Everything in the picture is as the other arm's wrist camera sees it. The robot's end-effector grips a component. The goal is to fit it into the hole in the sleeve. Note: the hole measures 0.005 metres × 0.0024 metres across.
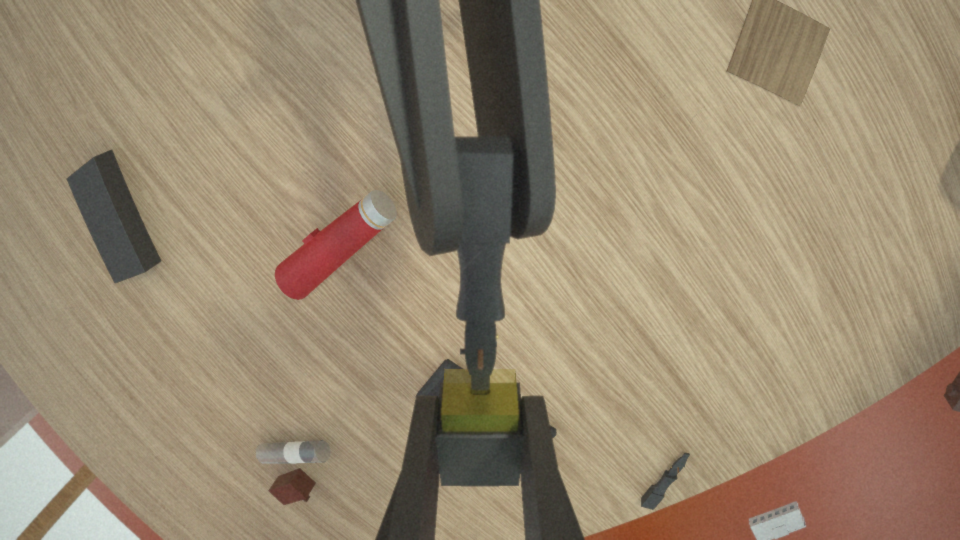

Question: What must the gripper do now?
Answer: It's lined up and straight, so guide it straight in.
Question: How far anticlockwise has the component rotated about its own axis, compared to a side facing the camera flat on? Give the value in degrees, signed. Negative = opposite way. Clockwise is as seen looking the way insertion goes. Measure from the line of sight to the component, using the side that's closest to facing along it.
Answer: 0
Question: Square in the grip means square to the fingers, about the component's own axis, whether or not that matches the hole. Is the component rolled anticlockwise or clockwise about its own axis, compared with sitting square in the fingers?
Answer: clockwise
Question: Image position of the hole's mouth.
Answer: (479, 391)
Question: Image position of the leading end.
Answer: (480, 387)
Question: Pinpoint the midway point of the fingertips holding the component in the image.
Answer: (481, 242)
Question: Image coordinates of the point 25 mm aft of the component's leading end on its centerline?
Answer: (480, 302)
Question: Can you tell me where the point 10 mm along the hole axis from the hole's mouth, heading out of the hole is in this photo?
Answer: (479, 360)
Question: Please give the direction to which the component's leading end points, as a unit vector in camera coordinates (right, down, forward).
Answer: [0.00, 0.83, 0.56]
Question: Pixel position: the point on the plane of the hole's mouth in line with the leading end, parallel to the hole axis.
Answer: (480, 391)
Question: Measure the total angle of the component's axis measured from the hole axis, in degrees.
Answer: 0
